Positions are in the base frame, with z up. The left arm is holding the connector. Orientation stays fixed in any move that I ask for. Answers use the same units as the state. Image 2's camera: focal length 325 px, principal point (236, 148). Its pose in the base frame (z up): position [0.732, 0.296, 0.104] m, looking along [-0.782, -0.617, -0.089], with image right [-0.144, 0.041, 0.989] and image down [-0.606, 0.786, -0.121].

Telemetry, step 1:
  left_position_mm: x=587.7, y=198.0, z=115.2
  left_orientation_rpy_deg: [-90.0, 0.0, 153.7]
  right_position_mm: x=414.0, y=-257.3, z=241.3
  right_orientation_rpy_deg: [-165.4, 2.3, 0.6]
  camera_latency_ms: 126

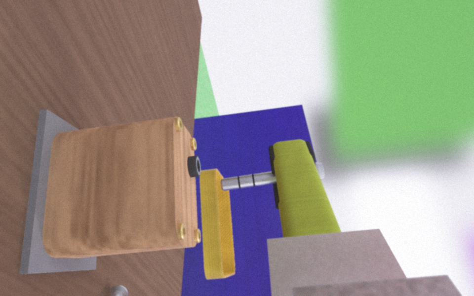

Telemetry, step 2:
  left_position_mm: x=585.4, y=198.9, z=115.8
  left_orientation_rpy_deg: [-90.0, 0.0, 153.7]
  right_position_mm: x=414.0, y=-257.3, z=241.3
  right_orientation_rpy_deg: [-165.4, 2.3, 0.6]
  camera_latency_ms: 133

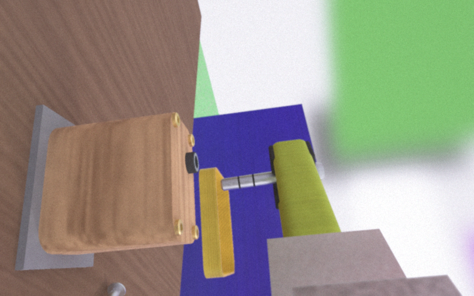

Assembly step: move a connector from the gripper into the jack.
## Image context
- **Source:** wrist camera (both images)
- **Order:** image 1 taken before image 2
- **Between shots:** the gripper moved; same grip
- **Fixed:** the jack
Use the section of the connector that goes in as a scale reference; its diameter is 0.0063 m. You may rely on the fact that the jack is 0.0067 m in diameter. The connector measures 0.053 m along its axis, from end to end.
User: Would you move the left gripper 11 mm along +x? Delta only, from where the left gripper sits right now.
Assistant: x=11.0, y=0.0, z=0.0
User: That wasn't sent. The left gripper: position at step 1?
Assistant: x=587.7, y=198.0, z=115.2
